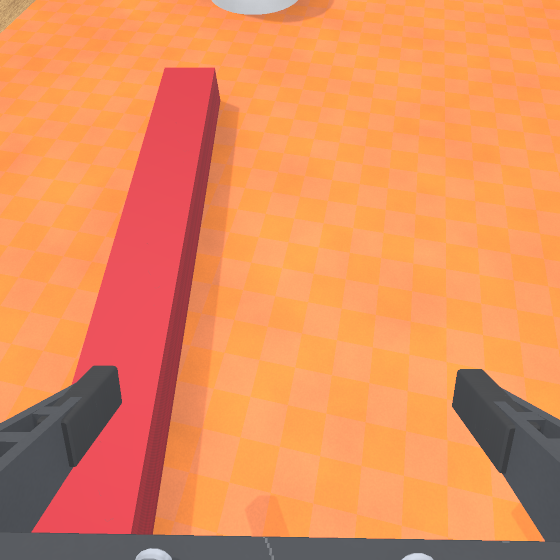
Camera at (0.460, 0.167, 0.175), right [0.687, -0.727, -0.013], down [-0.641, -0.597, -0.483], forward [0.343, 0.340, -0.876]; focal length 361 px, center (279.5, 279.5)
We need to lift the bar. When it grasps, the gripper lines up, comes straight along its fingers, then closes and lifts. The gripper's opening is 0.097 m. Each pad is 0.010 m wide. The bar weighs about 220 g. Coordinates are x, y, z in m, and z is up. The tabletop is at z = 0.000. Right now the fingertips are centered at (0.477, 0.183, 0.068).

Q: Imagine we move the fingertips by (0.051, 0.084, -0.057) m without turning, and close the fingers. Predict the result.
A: A finger hits the bar on the way in.
